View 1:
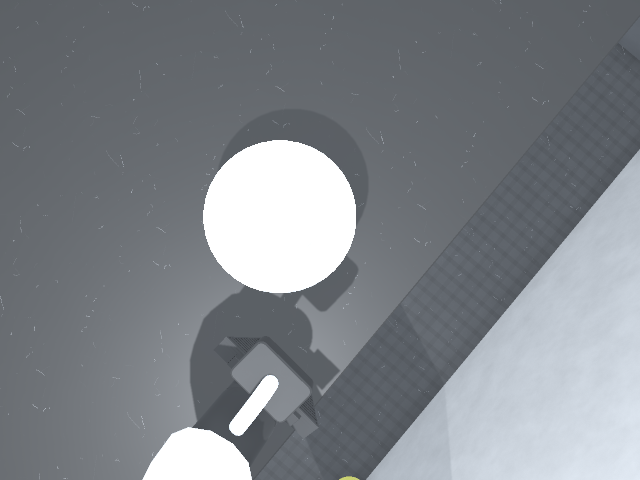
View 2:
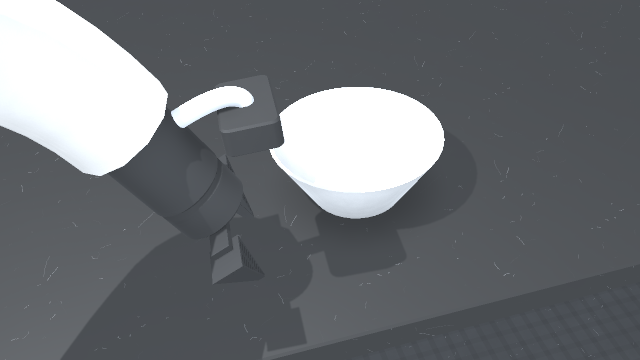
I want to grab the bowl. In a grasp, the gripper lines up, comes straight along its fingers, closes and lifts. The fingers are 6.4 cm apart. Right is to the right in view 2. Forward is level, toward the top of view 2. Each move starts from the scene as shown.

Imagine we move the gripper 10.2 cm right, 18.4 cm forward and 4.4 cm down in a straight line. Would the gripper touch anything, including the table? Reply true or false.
true

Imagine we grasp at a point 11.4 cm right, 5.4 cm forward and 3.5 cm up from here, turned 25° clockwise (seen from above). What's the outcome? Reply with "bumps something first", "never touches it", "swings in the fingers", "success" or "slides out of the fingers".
never touches it

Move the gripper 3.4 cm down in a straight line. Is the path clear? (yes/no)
yes

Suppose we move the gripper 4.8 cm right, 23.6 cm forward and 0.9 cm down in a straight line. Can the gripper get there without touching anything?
No.

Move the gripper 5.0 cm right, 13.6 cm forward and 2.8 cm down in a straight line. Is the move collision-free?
No.
